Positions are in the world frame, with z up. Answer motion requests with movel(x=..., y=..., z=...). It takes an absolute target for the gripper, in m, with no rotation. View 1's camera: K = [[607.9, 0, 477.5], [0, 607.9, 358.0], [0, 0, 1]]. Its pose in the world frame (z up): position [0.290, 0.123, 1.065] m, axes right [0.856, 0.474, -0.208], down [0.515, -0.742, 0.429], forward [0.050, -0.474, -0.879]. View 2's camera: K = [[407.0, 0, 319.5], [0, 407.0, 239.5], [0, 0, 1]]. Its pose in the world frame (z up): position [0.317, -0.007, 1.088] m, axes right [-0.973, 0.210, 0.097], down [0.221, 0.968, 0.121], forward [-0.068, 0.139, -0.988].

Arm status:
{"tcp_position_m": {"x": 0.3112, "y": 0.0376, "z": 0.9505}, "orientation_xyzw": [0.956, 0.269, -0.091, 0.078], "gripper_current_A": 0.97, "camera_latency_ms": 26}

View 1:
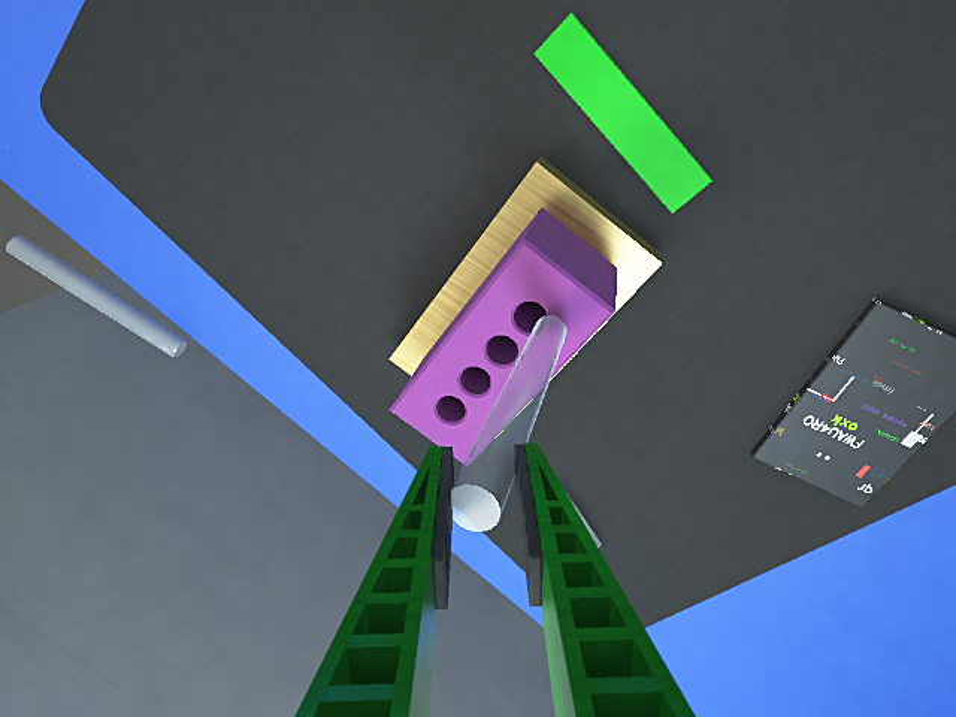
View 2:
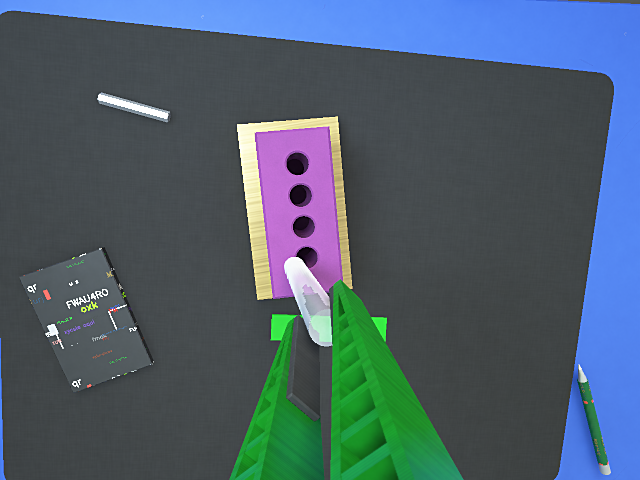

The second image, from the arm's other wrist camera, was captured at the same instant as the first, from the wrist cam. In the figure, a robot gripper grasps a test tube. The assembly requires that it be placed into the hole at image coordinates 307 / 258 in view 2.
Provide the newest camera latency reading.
26 ms

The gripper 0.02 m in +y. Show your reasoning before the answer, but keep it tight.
Now at {"x": 0.3112, "y": 0.0376, "z": 0.9505}
Move by {"x": 0.0000, "y": 0.0200, "z": 0.0000}
x: 0.3112 + 0.0000 = 0.3112
y: 0.0376 + 0.0200 = 0.0576
z: 0.9505 + 0.0000 = 0.9505
So: movel(x=0.3112, y=0.0576, z=0.9505)

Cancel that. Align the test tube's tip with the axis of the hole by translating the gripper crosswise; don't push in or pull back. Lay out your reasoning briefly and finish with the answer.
Now at {"x": 0.3112, "y": 0.0376, "z": 0.9505}
Move by {"x": -0.0084, "y": -0.0025, "z": 0.0000}
x: 0.3112 - 0.0084 = 0.3028
y: 0.0376 - 0.0025 = 0.0351
z: 0.9505 + 0.0000 = 0.9505
So: movel(x=0.3028, y=0.0351, z=0.9505)
